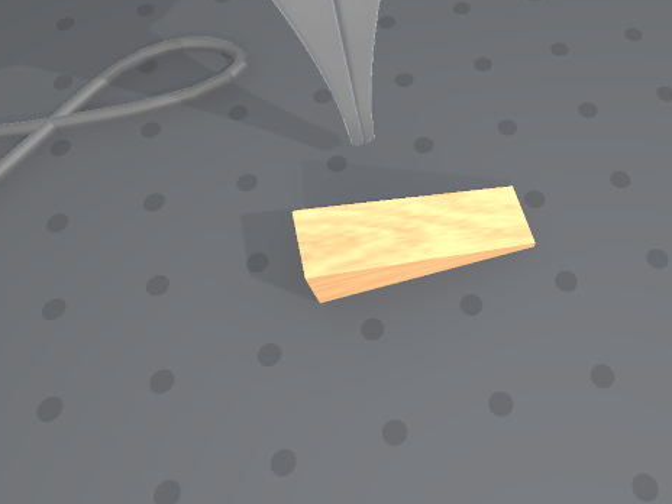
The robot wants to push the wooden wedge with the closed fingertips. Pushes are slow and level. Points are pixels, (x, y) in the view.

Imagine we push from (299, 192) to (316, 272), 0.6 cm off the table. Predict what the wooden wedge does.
It slides, and turns counterclockwise by about 25° (seen from above).
